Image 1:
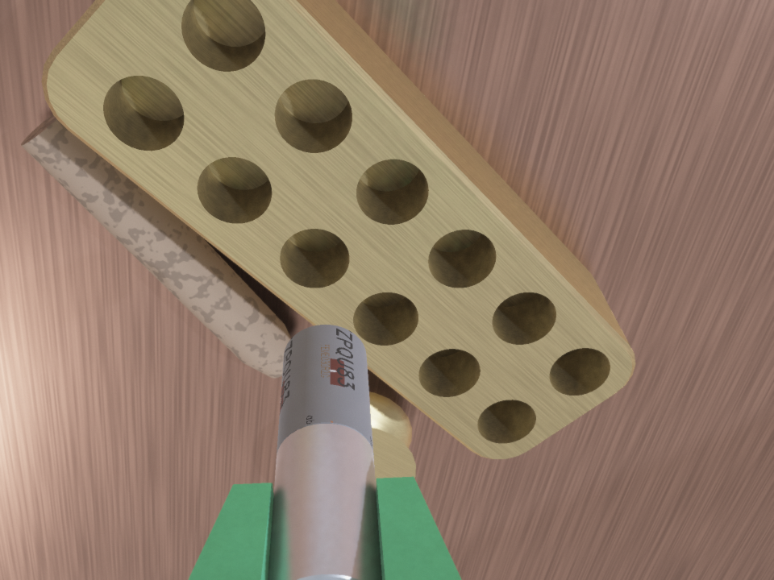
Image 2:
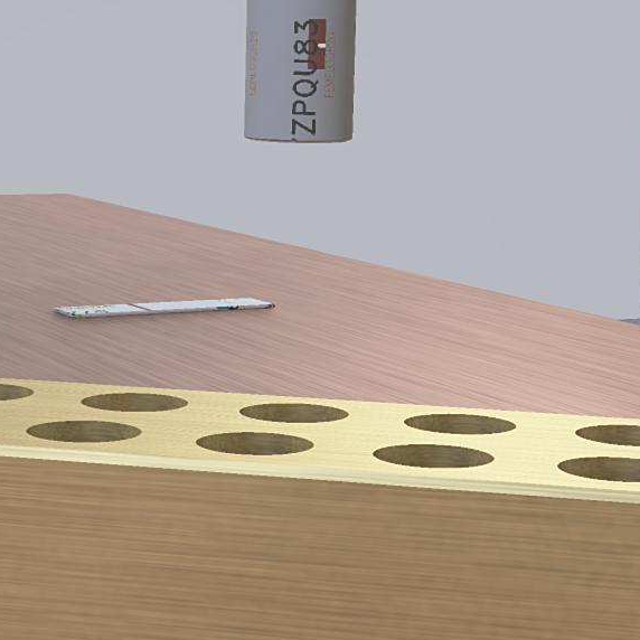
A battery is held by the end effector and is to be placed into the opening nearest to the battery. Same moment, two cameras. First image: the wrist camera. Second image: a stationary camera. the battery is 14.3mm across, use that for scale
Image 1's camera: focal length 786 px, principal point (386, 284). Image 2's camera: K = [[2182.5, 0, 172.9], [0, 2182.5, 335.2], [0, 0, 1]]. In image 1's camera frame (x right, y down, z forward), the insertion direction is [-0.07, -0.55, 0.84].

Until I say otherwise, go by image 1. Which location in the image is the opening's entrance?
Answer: (314, 259)
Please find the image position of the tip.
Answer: (325, 356)
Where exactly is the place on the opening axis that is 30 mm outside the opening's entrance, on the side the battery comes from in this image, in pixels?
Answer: (313, 344)
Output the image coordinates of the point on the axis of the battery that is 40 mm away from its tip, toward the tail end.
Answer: (325, 546)
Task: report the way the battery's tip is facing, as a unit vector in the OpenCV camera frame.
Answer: [-0.07, -0.55, 0.84]
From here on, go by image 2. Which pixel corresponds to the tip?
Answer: (298, 140)
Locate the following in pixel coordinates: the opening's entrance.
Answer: (293, 412)
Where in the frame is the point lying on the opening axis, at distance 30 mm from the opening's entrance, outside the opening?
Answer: (299, 192)
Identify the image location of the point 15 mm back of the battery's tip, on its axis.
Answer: (300, 25)
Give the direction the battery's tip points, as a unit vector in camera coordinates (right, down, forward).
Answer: [-0.02, 0.99, 0.15]
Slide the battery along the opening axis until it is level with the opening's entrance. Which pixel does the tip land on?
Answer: (291, 417)
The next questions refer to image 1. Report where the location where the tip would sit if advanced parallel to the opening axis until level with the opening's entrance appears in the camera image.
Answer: (325, 248)
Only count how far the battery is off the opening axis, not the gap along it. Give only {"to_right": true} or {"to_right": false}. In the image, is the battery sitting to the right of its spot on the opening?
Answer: {"to_right": true}
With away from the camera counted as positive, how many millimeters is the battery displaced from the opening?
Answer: -2.8 mm
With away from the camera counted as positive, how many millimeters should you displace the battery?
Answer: 2.8 mm
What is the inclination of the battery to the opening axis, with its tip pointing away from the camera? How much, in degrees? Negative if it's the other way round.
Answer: 0
